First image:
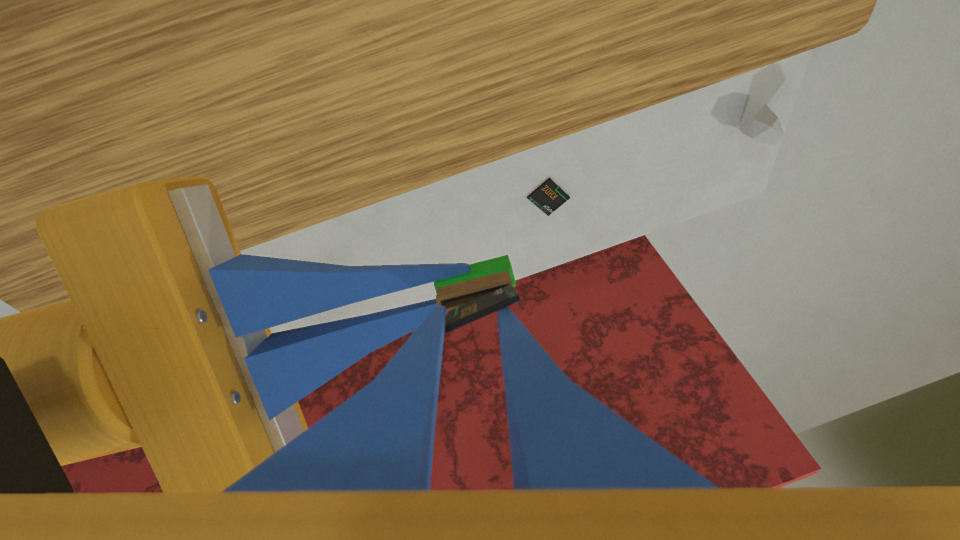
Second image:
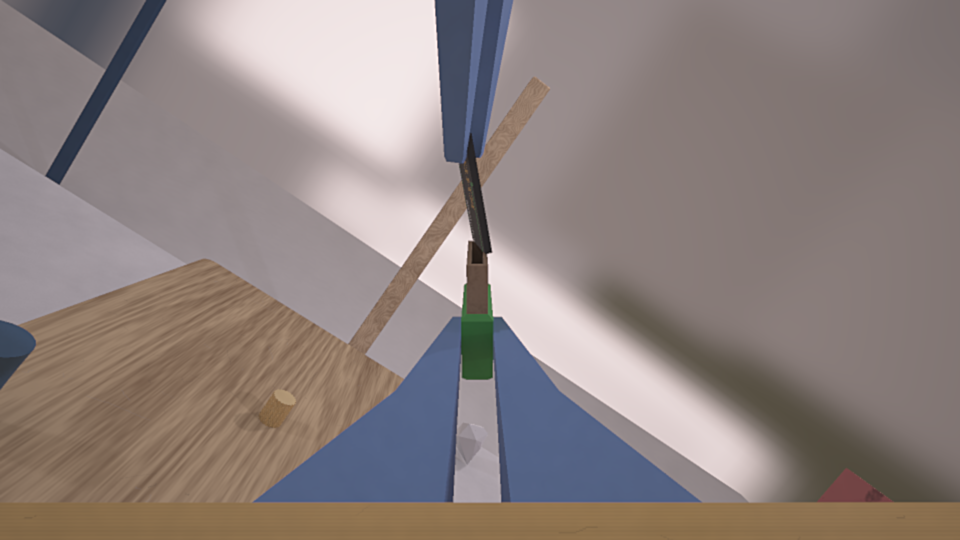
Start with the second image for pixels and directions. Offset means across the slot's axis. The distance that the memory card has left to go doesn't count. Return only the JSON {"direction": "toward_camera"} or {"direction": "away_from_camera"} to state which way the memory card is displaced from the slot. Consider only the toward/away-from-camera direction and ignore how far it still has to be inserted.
{"direction": "away_from_camera"}
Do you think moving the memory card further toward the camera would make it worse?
No
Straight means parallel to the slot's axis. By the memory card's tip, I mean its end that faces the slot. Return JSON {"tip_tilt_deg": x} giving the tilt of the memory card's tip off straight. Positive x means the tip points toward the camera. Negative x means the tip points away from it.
{"tip_tilt_deg": 2}
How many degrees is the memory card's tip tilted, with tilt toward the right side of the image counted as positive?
10°
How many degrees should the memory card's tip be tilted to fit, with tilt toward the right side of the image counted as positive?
-10°
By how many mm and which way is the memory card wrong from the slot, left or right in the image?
1.3 mm right
